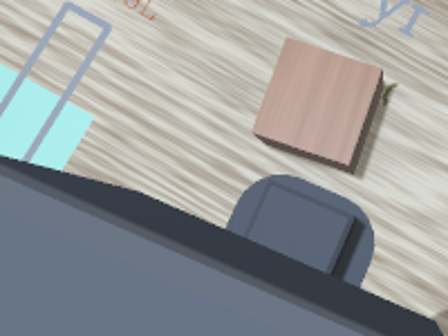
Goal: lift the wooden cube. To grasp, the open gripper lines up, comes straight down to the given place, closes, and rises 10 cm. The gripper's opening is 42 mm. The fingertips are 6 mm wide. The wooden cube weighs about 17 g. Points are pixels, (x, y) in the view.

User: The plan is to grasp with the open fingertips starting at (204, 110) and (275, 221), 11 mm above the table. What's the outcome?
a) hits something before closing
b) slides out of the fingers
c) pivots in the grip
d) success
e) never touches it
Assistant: e
